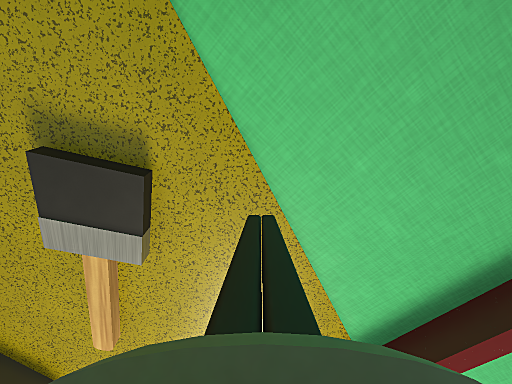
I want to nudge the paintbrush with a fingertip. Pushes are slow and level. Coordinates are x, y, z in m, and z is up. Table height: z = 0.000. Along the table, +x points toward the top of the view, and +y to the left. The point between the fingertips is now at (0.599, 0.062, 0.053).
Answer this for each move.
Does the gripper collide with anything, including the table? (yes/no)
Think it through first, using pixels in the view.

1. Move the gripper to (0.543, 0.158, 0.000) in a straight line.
Path of the gripper's tip: (261, 222) to (135, 244)
Height above the table: 0.053 m to 0.000 m
After 0.097 m, a finger hits the paintbrush at (141, 239).
Answer: yes
